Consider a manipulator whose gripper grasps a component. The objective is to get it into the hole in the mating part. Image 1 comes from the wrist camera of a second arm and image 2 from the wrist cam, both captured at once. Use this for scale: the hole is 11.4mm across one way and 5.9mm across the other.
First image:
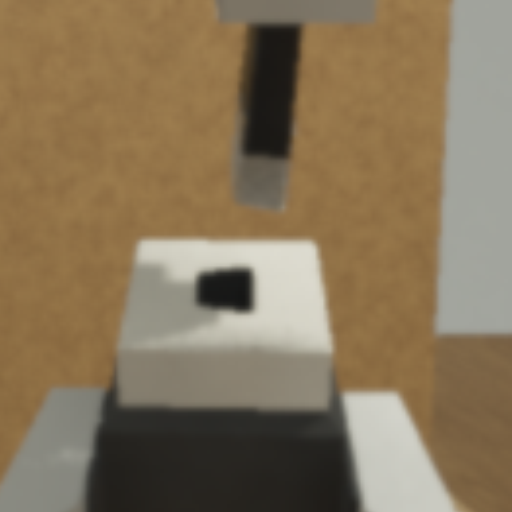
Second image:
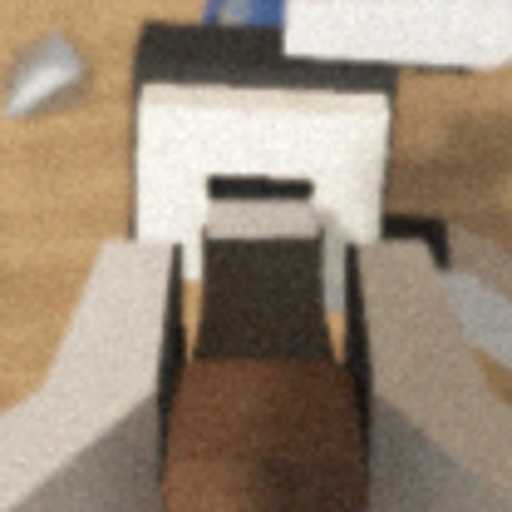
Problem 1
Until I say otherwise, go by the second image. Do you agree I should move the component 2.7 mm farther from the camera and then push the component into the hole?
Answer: Not yet. Tilt the component's back end 4° farther from the camera, pivoting on its tip. Turn it 3° clockwise, as seen from its back end. Then make that move, and guide it straight in.
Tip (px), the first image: (255,191)
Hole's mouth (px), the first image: (225,288)
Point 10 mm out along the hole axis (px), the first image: (227,193)
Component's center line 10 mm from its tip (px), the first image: (267,87)
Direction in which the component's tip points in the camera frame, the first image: [-0.06, 0.88, 0.47]
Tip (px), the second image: (261,223)
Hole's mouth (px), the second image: (259,201)
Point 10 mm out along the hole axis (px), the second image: (258,247)
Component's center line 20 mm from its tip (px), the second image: (262,319)
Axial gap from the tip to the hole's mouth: 10.2 mm
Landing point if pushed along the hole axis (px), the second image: (261,177)
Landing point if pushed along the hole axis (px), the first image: (252,289)
